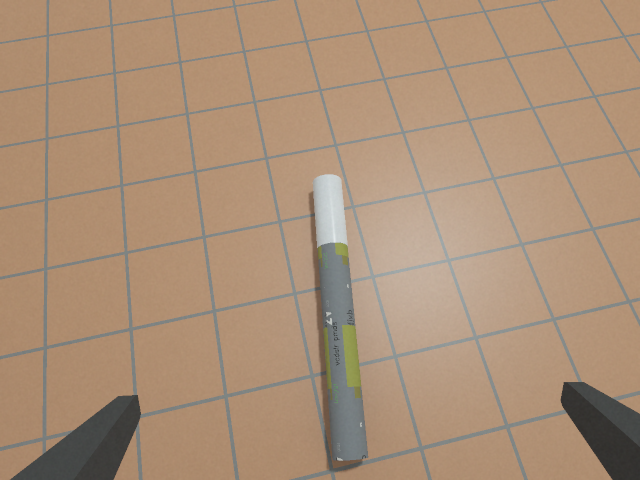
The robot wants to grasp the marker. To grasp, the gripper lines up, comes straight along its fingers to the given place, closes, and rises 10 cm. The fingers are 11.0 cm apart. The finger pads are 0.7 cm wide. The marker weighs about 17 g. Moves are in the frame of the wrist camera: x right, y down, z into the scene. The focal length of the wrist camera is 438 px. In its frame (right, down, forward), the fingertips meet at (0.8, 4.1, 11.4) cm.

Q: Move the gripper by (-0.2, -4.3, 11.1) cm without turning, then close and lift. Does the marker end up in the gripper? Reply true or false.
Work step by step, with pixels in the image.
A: Open fingertips: (225, 238) and (439, 232)
Their height above the table: 1.7 cm
Way in: clear.
The fingers overlap it by 0.2 cm from their tips.
They meet a corner or a slope.
That's too steep for friction to hold.
Answer: false
